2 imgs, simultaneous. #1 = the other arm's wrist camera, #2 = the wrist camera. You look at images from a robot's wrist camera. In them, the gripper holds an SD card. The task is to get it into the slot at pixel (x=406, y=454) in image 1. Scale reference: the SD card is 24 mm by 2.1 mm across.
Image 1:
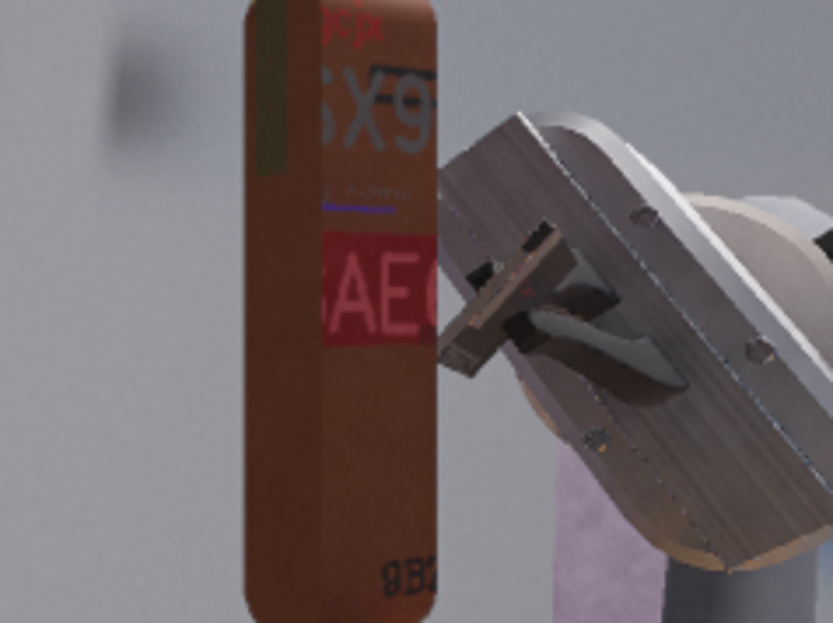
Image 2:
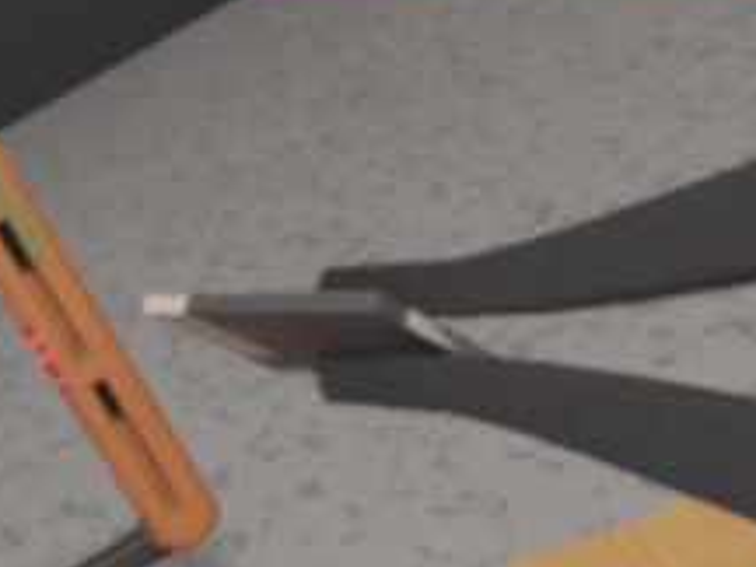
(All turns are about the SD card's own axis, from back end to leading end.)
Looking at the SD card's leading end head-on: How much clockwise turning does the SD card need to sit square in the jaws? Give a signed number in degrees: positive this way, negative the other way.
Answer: 17
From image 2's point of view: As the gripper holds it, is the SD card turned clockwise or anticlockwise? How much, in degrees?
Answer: 17° clockwise
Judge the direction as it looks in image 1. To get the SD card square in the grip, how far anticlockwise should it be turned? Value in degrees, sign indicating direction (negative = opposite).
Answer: -17
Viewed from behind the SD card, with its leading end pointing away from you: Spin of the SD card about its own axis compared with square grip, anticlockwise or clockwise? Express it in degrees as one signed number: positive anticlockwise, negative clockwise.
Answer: -17
